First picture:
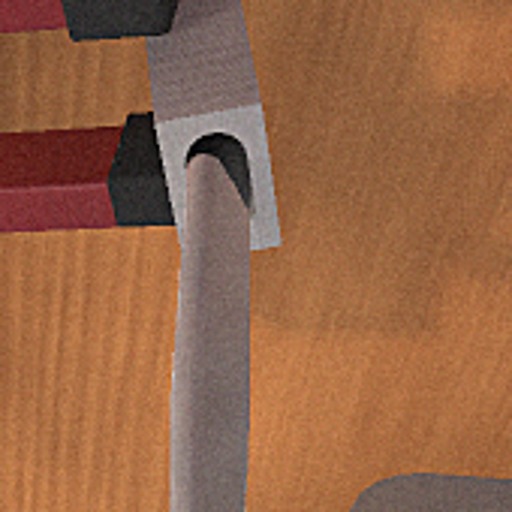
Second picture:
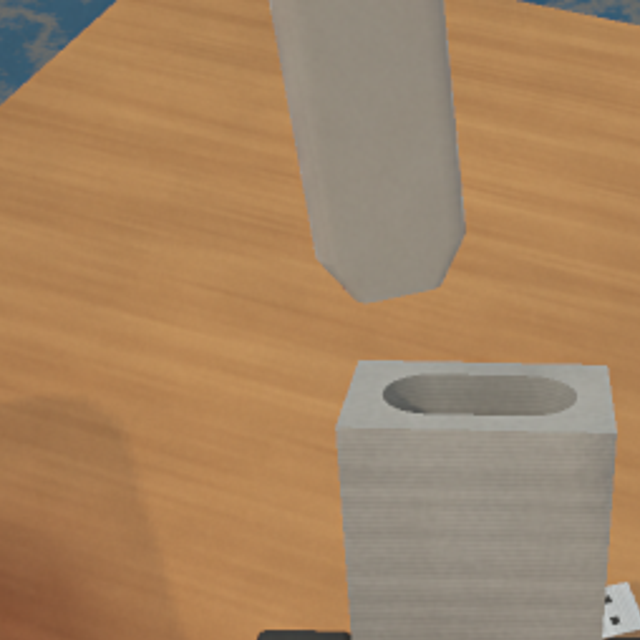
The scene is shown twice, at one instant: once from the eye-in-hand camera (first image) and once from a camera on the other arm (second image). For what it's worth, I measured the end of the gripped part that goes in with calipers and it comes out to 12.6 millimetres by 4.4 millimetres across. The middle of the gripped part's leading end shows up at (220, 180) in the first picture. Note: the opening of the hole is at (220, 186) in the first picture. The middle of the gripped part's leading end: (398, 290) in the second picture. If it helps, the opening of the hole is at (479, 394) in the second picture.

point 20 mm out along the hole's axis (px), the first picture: (233, 269)
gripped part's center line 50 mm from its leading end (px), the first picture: (211, 402)
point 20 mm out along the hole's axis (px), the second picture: (479, 155)
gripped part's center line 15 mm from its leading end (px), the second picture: (371, 101)
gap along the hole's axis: 9.1 mm
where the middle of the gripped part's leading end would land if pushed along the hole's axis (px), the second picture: (402, 392)
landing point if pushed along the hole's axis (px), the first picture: (214, 144)

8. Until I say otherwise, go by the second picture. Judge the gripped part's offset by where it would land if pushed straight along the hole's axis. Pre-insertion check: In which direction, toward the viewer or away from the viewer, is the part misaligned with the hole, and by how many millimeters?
Away from the viewer, 0.7 mm

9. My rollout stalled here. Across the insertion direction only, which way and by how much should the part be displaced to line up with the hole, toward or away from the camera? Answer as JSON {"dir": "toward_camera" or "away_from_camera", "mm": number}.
{"dir": "toward_camera", "mm": 0.7}

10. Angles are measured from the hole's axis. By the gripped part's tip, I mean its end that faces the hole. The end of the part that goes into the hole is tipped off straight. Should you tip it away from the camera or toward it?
toward

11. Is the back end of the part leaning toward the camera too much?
Yes

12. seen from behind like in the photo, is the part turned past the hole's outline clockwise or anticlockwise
anticlockwise

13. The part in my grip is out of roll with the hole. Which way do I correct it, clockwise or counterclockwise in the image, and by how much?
Clockwise, by 21°.

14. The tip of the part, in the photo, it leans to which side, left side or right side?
right

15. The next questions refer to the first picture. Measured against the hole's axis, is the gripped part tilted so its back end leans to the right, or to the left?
left

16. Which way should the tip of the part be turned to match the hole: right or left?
Left
